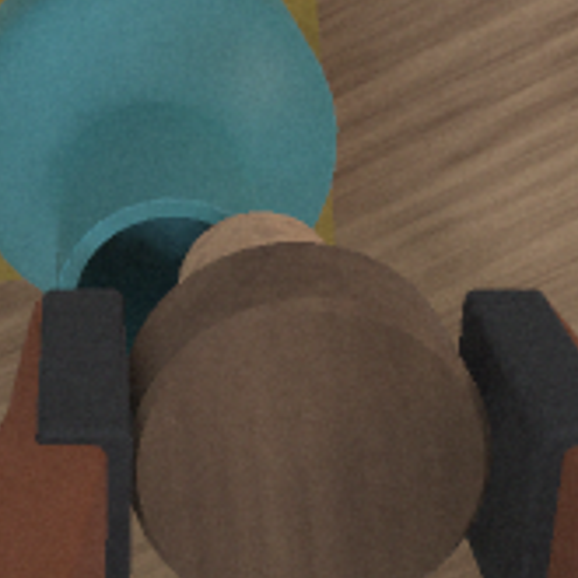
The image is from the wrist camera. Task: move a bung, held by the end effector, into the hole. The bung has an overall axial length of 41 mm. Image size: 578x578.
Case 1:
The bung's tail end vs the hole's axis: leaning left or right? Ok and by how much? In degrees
0 deg
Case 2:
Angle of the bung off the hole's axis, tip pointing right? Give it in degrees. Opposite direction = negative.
0
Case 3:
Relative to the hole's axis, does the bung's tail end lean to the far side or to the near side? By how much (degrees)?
0 deg
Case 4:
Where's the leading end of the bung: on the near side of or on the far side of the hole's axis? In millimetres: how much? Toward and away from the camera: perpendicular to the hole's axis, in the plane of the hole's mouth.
6 mm to the near side
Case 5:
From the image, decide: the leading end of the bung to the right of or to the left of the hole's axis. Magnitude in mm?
12 mm right
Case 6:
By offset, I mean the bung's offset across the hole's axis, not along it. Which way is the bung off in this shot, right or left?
It's off to the right.
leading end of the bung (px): (258, 285)
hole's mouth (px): (171, 307)
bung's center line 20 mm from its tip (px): (280, 364)
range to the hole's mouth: 19.3 cm
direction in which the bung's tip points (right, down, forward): [0.00, -0.26, 0.97]
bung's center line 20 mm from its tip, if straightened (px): (280, 364)
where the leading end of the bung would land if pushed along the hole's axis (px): (249, 252)
